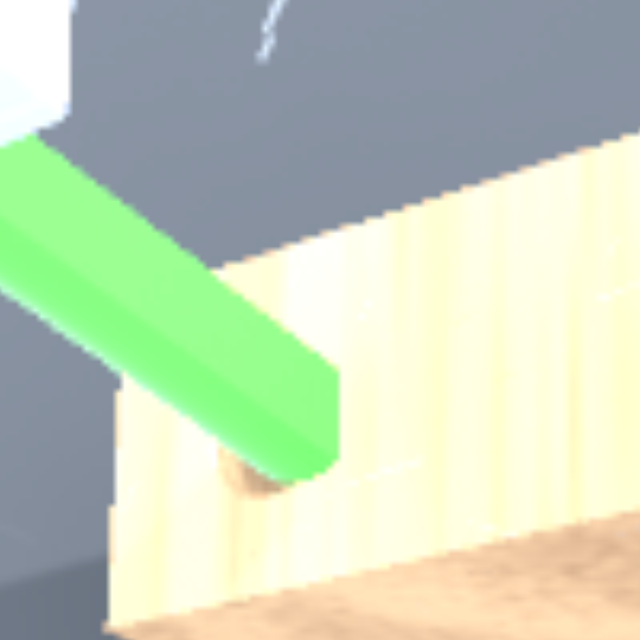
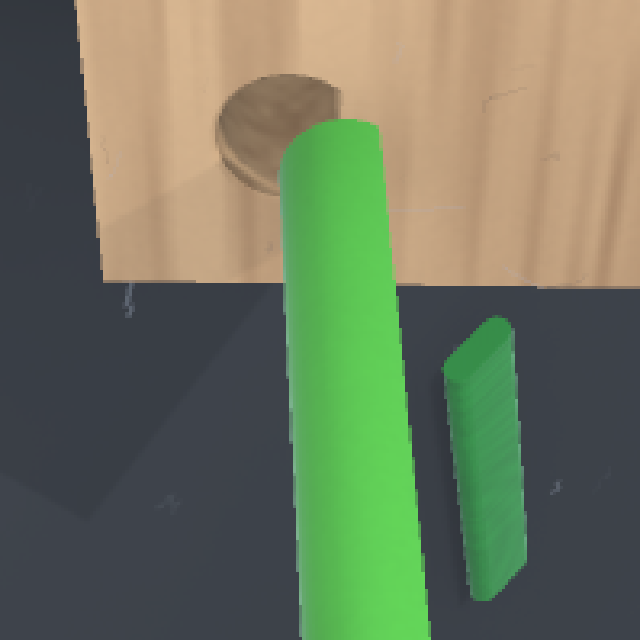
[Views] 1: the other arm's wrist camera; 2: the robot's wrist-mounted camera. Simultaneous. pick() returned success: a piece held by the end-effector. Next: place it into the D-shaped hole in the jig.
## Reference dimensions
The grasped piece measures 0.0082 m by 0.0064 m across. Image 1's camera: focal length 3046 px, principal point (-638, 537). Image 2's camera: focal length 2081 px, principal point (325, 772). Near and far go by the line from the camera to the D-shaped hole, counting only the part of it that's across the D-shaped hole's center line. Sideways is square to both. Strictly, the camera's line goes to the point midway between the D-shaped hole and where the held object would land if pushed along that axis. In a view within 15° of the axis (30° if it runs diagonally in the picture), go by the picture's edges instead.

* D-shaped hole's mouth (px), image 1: (273, 426)
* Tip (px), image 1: (305, 424)
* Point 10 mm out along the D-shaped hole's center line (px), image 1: (178, 369)
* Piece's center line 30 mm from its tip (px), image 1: (21, 216)
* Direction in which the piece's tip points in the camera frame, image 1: [0.73, 0.38, 0.57]
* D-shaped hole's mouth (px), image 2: (289, 141)
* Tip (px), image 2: (343, 174)
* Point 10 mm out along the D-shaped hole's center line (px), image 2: (286, 248)
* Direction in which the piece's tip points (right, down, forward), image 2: [-0.04, -0.80, 0.60]
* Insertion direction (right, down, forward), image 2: [0.01, -0.82, 0.58]
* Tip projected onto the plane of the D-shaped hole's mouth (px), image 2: (343, 159)
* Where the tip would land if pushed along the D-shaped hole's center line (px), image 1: (319, 432)

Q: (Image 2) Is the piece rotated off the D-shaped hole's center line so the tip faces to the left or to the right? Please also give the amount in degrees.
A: Left, 3 degrees

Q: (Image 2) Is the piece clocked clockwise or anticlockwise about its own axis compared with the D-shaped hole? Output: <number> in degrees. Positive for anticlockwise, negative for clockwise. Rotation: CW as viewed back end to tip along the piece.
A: 3

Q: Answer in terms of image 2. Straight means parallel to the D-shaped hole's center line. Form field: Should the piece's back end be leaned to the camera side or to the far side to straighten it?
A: The back end should be leaned 2° to the far side.

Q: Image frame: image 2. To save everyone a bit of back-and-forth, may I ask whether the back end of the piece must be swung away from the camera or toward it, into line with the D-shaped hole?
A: Away

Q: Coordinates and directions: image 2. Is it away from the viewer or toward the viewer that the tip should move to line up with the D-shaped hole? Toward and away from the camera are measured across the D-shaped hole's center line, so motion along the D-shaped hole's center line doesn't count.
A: Toward

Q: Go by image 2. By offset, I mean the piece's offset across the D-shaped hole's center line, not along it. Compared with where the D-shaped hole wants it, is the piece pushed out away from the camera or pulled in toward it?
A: Pushed out
